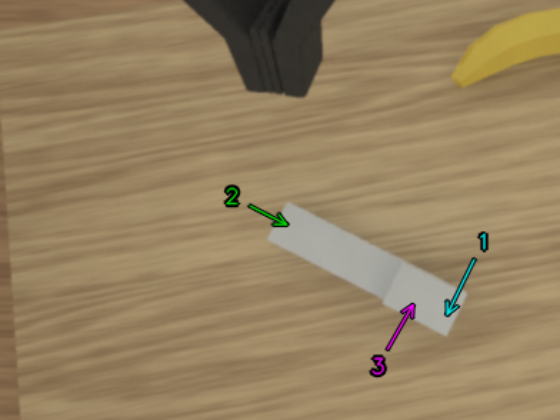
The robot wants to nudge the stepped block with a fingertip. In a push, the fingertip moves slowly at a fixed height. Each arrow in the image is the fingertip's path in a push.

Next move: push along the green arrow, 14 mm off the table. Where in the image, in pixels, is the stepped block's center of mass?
(383, 274)

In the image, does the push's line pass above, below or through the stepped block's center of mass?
Through it

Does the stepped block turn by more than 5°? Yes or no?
No
